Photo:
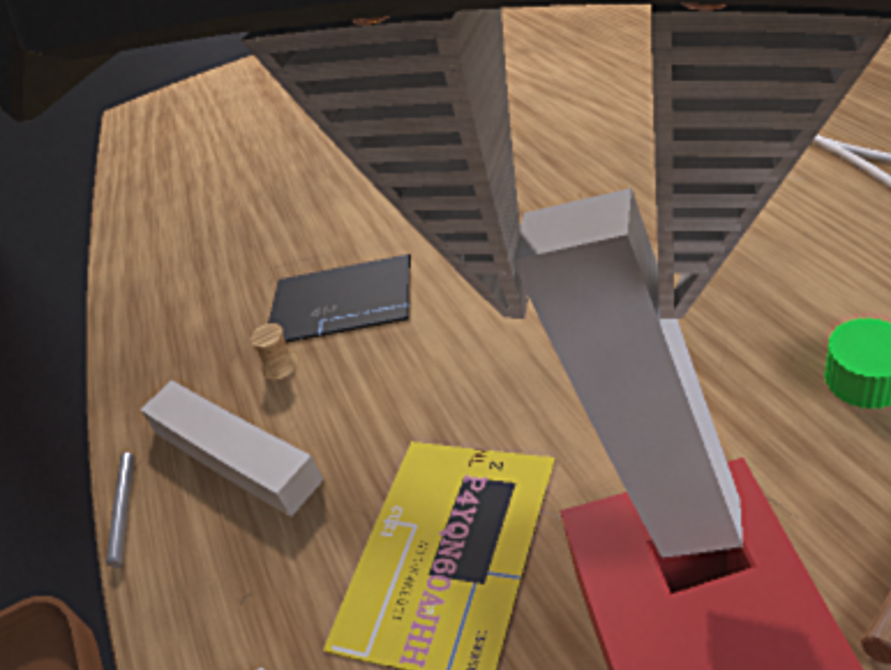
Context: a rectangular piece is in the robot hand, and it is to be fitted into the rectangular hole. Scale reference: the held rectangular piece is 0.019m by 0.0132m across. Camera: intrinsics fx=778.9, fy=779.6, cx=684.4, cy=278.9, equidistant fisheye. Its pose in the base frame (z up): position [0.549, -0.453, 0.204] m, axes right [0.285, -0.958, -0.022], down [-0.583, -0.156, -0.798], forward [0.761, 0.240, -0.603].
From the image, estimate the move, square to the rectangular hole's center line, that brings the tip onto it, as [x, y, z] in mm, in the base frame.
[2.6, 1.0, 0.0]
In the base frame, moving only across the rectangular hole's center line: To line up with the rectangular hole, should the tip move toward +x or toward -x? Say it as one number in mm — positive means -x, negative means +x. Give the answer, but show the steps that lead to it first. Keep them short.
Move to the right ≈ -0.3 mm, along [0.28, -0.96, 0.00]
Move away from the viewer ≈ 2.8 mm, along [0.96, 0.28, 0.00]
x: -0.3 × 0.28 + 2.8 × 0.96 = 2.6 mm
Answer: -2.6
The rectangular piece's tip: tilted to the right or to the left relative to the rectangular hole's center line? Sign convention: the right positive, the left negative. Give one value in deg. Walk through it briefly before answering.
Tip at [701, 528]
50 mm back along its center line: [640, 387]
If it were straight, that would be at [699, 377]
The difference has a component of 59.4 px to the left
At about 5.3 px/mm, that's 59.4 / 5.3 = 11.2 mm
Its top leans asin(11.2 / 50) = 13° that way, so its tip points to the right
Answer: 13
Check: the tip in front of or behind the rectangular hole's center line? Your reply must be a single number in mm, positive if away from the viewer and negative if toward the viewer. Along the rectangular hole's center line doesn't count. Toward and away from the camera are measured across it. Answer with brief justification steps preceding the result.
Tip at [701, 528], rectangular hole at [700, 554]
Gap along the axis ≈ 15.8 mm
Pushed straight in, it lands at [701, 563]
Its miss has a component of 9.1 px toward the viewer
Scale that way ≈ 3.3 px/mm
Offset = 9.1 / 3.3 = 2.8 mm
Answer: -2.8
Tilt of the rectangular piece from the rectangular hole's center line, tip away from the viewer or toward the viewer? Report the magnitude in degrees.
away, 1°
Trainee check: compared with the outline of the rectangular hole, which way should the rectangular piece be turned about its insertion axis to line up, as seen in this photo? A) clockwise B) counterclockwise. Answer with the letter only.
B
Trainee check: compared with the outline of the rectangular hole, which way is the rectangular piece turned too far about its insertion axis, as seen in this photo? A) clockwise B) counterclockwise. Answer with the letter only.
A
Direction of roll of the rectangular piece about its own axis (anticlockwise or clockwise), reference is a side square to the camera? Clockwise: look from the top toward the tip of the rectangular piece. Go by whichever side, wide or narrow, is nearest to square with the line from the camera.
clockwise
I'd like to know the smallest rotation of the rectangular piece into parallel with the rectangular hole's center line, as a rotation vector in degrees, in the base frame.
[12, 5, 0]
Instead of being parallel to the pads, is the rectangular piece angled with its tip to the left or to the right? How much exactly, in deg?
right, 14°
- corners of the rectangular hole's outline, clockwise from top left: [649, 543], [728, 518], [752, 565], [670, 592]
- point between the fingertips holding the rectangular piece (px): [592, 310]
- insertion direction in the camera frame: [0.02, 0.80, 0.60]
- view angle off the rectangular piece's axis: 35°
